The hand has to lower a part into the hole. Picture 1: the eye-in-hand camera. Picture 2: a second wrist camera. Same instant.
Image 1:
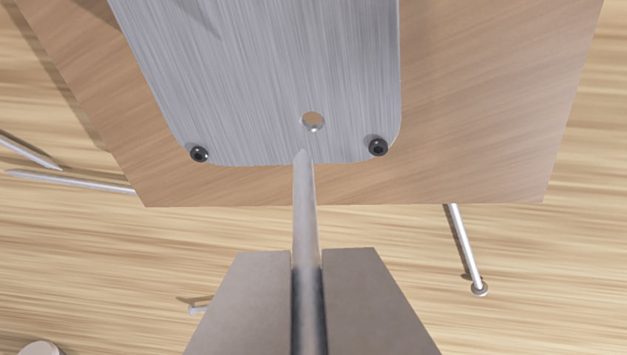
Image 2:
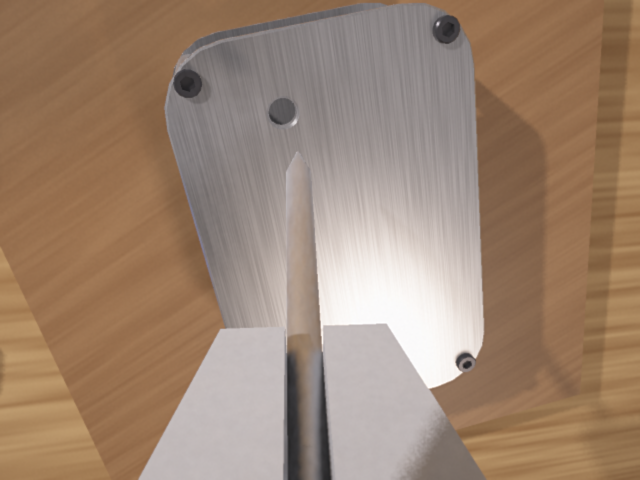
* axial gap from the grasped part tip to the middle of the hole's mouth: 14.1 mm
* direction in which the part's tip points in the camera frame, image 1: [-0.03, -0.46, 0.89]
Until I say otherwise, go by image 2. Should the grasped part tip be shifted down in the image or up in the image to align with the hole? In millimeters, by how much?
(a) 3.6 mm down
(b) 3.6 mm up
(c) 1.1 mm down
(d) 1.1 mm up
b
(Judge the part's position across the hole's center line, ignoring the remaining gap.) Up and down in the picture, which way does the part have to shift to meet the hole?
Up
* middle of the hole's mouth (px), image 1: (311, 121)
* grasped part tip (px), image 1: (302, 149)
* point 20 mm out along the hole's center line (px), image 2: (303, 138)
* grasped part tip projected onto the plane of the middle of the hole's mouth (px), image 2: (284, 133)
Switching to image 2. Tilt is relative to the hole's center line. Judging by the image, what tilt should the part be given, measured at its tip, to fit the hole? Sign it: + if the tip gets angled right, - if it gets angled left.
-8°
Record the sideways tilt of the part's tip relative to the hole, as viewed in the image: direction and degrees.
Right, 8°
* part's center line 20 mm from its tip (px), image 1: (304, 198)
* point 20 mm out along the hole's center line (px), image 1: (299, 182)
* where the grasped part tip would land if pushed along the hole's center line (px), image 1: (311, 108)
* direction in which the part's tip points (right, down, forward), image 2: [-0.03, -0.67, 0.74]
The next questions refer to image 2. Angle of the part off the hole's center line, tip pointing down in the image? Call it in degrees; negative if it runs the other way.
-18
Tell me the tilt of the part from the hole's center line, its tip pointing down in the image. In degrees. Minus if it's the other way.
-18
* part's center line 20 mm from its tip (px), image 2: (300, 238)
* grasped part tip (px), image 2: (297, 153)
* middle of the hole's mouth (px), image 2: (283, 112)
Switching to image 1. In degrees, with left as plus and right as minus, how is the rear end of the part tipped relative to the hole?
-6°
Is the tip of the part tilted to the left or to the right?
The tip is tilted to the left.
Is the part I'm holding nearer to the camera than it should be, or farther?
It's nearer than it should be.
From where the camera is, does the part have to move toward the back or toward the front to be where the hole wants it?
back
